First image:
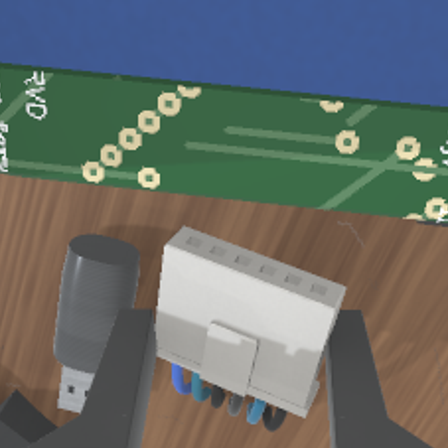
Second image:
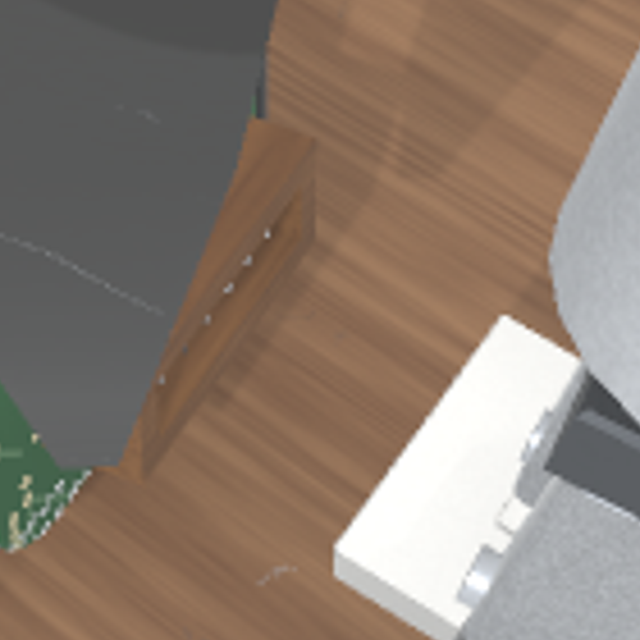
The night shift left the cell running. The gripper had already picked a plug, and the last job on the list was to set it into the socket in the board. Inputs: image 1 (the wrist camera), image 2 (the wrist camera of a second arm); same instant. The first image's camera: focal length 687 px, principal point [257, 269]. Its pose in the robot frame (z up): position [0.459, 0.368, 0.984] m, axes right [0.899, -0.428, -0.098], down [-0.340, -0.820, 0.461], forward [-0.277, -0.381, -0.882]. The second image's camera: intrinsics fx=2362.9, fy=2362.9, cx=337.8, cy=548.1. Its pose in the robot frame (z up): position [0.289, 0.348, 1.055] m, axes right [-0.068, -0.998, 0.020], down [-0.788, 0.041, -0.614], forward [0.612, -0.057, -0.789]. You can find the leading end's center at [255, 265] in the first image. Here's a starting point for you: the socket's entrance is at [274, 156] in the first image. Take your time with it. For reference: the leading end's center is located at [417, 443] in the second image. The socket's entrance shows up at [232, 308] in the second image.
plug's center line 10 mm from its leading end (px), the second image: [509, 499]

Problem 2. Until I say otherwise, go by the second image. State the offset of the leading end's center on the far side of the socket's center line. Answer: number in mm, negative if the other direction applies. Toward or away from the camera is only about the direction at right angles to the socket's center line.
4.1

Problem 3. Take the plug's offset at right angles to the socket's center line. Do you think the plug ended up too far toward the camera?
No

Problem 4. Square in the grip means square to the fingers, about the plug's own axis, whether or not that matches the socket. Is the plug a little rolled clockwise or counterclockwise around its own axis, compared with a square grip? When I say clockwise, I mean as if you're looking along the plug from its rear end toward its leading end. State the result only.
counterclockwise

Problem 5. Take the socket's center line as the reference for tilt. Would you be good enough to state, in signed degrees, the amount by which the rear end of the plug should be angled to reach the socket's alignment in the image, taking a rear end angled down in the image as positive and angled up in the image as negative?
-11°

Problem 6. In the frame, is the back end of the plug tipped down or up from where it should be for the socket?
down

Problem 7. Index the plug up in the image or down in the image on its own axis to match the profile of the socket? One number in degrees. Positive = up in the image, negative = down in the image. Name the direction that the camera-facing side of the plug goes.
15

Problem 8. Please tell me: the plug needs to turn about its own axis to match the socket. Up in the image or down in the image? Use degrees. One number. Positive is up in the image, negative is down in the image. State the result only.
15

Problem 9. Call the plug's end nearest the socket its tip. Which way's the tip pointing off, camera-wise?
Toward the camera.

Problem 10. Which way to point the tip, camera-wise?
Away from the camera.
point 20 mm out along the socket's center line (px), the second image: [428, 381]
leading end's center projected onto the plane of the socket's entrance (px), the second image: [224, 370]

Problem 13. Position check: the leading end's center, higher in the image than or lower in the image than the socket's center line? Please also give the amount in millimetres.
5.6 mm lower

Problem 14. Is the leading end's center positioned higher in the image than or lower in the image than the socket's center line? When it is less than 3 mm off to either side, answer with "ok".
lower
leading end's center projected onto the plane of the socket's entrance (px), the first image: [266, 139]
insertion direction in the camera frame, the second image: [-0.90, -0.36, 0.25]
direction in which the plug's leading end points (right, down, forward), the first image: [0.17, -0.78, -0.60]
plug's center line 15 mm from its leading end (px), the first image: [240, 335]
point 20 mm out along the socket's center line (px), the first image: [263, 287]

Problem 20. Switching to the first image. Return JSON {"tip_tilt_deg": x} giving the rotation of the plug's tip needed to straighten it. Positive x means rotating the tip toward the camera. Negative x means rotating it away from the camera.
{"tip_tilt_deg": -9}

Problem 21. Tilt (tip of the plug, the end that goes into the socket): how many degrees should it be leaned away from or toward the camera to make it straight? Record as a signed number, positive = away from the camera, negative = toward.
9°
